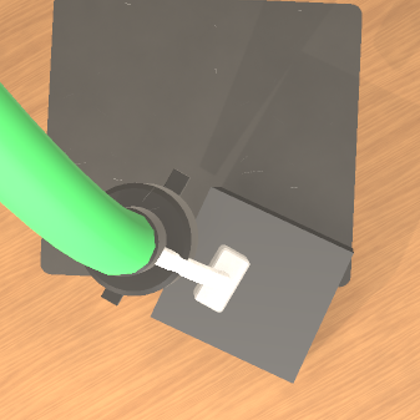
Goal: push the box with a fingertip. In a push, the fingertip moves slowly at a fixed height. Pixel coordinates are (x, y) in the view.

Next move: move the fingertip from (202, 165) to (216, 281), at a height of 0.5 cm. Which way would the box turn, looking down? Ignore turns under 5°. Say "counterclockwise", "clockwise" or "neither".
counterclockwise
